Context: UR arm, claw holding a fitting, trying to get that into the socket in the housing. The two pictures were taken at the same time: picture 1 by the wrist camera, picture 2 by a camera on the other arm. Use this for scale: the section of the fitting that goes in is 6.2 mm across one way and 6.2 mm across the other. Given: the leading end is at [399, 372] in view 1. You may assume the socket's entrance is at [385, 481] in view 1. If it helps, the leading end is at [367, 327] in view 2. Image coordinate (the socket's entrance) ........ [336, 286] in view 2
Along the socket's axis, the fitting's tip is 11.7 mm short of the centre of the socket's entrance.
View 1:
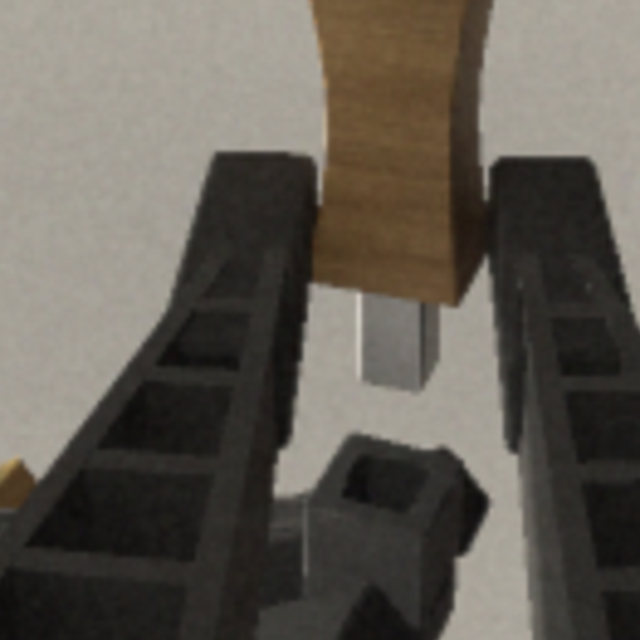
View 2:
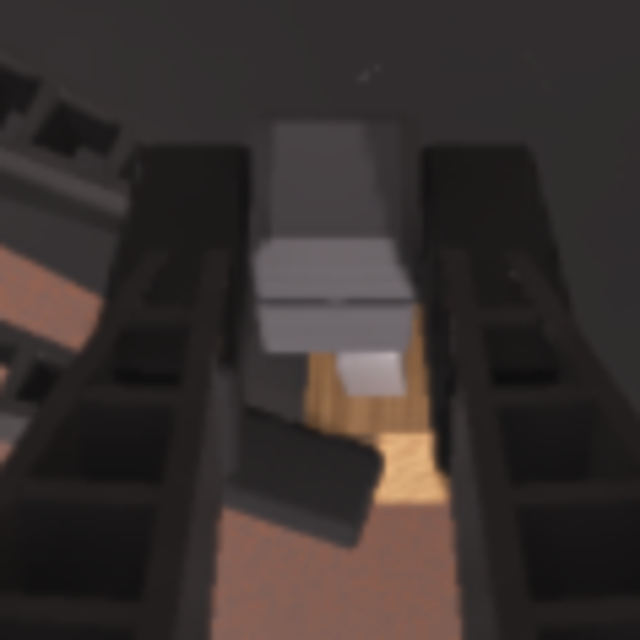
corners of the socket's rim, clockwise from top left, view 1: [364, 450], [432, 467], [408, 512], [338, 494]
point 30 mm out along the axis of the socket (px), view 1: [393, 225]
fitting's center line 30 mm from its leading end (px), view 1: [405, 78]
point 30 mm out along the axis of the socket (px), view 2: [336, 379]
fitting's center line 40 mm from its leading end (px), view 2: [390, 442]
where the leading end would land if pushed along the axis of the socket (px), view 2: [370, 286]
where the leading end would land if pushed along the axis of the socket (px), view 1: [396, 462]
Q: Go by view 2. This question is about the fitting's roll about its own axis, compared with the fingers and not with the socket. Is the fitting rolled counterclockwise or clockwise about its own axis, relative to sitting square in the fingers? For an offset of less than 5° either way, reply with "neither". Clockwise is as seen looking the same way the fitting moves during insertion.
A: clockwise
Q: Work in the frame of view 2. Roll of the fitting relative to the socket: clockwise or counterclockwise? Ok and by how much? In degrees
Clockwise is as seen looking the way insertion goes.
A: counterclockwise, 3°
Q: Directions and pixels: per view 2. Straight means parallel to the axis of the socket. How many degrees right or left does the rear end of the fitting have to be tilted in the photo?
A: 5° left.
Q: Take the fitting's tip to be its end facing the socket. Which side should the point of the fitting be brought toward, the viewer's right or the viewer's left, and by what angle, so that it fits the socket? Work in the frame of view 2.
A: The viewer's right, 5°
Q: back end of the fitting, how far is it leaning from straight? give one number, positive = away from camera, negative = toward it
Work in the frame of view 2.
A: -2°
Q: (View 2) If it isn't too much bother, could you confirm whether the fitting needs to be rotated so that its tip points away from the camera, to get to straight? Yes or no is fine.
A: No
